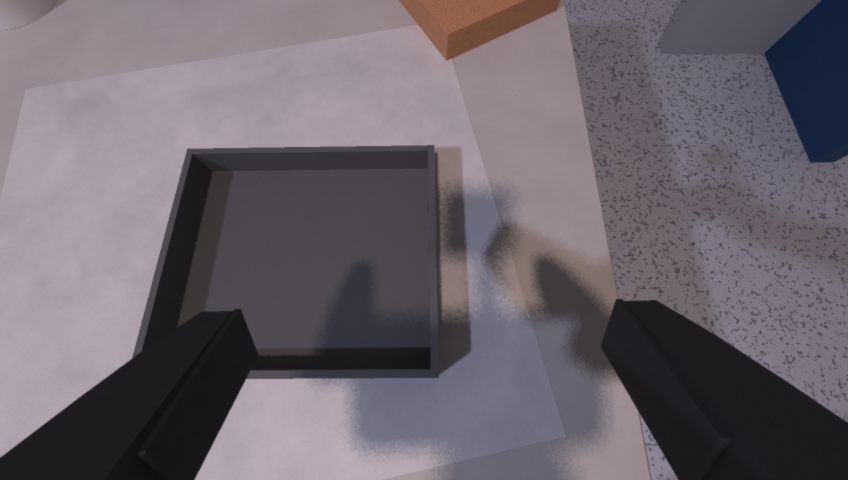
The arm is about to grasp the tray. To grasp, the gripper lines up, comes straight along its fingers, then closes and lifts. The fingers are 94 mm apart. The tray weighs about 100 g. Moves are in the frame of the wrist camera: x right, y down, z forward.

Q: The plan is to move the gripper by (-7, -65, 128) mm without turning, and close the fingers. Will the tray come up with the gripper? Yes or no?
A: Yes

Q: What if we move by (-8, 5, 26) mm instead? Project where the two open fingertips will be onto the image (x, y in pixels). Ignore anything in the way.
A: (265, 326) and (540, 319)

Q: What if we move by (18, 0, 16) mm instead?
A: (333, 318) and (636, 310)

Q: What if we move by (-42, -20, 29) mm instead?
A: (173, 253) and (442, 246)

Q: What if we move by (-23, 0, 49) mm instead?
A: (254, 300) and (485, 294)

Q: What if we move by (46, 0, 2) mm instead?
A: (425, 330) and (776, 321)

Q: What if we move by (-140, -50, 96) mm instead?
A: (81, 192) and (253, 187)
